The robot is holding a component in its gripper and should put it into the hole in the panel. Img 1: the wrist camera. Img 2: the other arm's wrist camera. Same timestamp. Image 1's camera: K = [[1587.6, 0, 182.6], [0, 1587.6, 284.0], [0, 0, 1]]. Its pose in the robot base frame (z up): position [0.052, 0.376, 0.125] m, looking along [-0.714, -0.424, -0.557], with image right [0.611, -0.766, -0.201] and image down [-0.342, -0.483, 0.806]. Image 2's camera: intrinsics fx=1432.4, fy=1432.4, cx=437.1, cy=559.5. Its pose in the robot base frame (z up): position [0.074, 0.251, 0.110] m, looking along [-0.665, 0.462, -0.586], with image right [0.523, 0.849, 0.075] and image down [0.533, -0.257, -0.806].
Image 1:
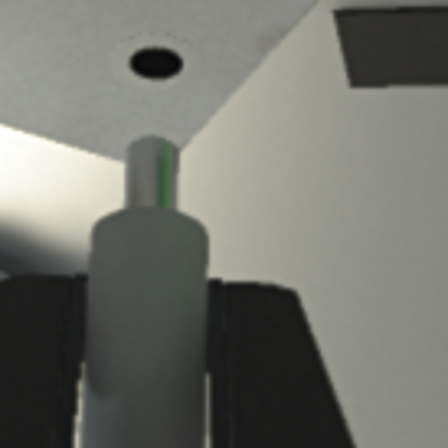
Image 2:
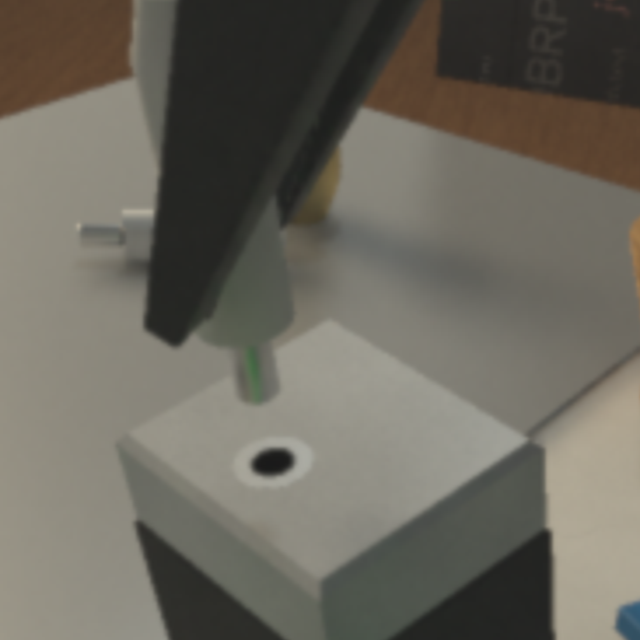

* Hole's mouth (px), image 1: [156, 63]
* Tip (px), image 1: [152, 145]
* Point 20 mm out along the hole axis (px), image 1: [149, 225]
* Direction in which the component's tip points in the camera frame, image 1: [0.02, -0.87, 0.49]
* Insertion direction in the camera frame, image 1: [0.02, -0.87, 0.49]
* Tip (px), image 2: [259, 395]
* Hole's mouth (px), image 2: [273, 462]
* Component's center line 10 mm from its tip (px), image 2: [245, 325]
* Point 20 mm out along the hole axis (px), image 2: [246, 328]
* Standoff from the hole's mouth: 10.4 mm
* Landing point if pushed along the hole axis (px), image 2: [272, 462]
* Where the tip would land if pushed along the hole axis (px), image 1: [156, 64]
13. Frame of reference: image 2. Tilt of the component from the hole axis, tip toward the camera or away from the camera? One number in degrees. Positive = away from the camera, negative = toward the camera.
+0.1
